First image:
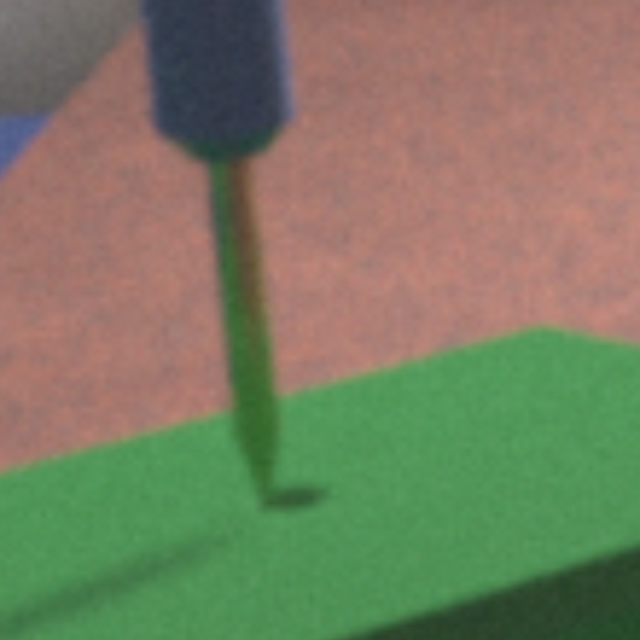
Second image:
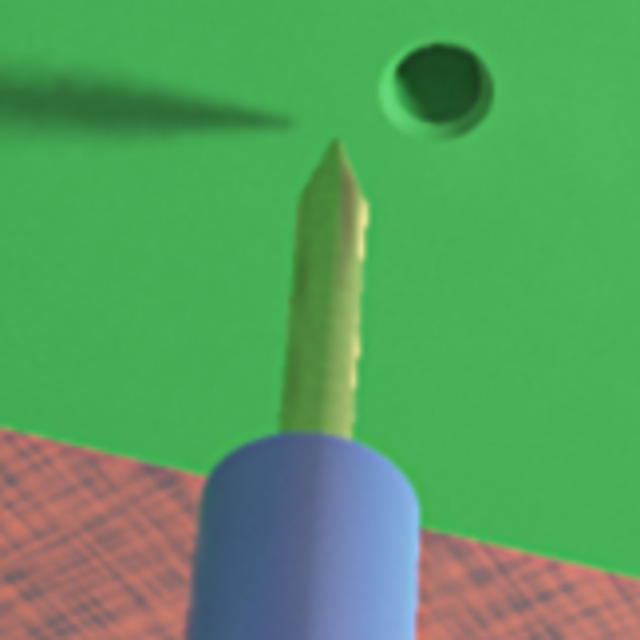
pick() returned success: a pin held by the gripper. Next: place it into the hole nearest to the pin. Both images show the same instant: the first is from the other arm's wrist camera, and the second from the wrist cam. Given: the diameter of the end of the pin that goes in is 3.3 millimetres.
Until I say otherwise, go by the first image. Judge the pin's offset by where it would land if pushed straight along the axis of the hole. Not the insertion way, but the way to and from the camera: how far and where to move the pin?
5.1 mm farther from the camera

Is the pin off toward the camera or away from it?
toward

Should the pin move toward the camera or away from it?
away

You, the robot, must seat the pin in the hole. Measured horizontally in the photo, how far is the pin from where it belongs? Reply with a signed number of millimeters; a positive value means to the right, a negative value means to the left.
-1.5 mm

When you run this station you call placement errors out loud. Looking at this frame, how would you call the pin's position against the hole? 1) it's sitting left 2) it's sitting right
1

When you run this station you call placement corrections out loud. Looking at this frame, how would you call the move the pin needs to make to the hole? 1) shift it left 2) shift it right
2
